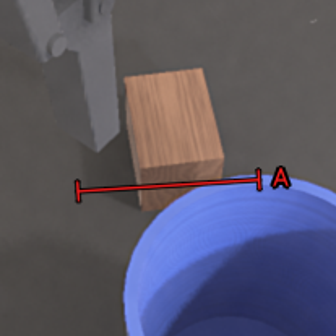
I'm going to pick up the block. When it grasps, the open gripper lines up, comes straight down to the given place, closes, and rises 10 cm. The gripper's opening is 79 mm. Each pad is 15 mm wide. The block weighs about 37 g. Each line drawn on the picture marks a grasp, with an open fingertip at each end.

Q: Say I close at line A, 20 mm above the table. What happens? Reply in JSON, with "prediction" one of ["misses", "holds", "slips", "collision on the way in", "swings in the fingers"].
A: {"prediction": "holds"}
